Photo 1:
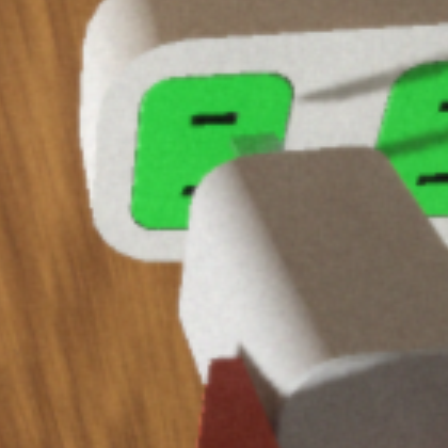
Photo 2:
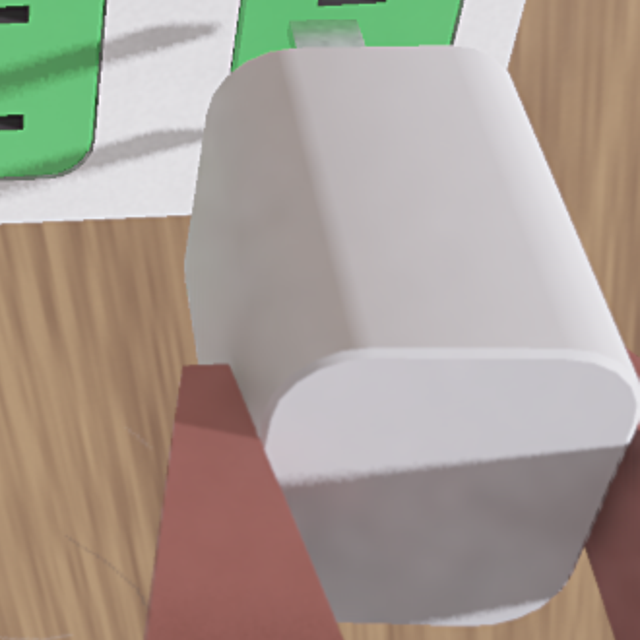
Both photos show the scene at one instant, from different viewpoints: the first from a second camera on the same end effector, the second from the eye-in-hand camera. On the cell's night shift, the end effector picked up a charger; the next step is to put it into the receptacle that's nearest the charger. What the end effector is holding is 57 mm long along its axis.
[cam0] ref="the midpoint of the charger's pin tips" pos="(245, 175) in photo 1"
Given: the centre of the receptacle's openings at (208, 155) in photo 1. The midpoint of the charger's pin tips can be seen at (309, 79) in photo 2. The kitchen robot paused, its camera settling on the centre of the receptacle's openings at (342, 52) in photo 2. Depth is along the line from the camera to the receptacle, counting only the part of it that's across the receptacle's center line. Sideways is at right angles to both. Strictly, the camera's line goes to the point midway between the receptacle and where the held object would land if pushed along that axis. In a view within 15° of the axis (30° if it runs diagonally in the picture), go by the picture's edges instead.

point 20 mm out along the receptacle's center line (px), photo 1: (233, 239)
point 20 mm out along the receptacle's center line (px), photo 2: (395, 161)
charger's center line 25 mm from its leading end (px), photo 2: (352, 236)
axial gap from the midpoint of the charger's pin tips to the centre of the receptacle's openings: 5.2 mm
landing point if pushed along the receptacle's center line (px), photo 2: (298, 53)
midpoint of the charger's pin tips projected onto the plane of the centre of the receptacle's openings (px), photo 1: (238, 155)
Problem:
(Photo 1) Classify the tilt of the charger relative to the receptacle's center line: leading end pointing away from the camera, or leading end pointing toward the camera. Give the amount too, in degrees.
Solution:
away, 1°
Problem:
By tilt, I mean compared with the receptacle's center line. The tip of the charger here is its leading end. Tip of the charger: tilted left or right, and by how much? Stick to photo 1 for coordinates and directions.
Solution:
Left by 5°
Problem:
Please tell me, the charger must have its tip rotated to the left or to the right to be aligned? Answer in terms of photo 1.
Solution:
To the right.
